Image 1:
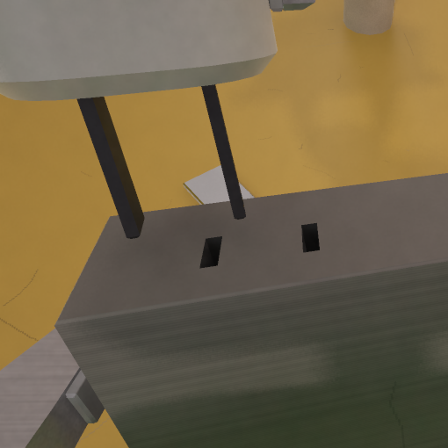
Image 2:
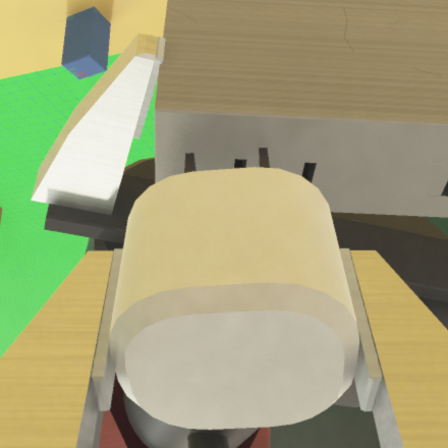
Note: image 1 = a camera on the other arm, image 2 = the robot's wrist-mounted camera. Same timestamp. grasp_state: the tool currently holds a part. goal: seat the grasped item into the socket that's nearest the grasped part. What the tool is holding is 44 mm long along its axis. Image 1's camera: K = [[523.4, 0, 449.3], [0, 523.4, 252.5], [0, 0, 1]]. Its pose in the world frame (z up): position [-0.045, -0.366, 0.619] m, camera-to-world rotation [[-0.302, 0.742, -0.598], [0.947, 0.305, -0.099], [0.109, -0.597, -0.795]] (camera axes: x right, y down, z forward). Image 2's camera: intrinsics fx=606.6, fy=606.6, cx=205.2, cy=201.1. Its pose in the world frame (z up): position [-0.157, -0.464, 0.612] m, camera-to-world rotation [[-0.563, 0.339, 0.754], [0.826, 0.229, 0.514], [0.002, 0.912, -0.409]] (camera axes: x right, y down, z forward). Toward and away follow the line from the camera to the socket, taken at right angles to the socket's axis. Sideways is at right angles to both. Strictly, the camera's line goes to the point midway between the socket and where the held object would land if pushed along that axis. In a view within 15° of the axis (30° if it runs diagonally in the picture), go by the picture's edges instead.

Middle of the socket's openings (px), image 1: (261,244)
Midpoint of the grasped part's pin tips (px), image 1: (189,220)
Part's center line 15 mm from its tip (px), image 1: (156,107)
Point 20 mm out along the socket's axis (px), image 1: (222,96)
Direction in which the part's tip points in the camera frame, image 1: [0.04, 0.89, 0.46]
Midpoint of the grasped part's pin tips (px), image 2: (227,163)
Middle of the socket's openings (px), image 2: (273,174)
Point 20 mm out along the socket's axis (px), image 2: (280,260)
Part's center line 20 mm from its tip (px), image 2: (230,240)
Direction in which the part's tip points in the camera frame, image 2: [0.01, -0.62, 0.78]
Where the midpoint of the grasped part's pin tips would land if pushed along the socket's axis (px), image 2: (227,154)
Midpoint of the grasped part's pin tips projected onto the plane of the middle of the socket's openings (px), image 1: (195,236)

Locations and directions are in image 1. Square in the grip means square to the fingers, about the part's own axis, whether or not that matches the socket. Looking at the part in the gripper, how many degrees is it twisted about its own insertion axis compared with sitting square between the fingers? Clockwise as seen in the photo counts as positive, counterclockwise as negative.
-5°

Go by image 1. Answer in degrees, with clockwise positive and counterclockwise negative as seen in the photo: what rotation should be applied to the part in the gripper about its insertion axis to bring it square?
+5°

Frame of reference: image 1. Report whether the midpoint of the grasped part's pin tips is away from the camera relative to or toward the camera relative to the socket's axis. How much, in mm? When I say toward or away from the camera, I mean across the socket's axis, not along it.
6.3 mm away

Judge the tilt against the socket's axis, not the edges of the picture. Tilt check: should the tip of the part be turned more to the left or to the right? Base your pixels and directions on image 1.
right

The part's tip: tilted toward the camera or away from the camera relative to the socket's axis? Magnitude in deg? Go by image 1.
8° toward

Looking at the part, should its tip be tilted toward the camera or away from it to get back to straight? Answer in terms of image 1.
away

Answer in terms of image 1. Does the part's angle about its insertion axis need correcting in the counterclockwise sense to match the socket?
No.

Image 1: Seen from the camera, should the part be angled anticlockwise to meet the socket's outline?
No

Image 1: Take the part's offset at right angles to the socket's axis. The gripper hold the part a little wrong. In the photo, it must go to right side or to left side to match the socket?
Right side

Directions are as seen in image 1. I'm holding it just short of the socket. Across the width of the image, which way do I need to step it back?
To the right.

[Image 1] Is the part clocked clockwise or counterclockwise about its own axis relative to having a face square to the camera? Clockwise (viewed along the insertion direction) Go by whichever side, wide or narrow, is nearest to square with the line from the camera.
Clockwise
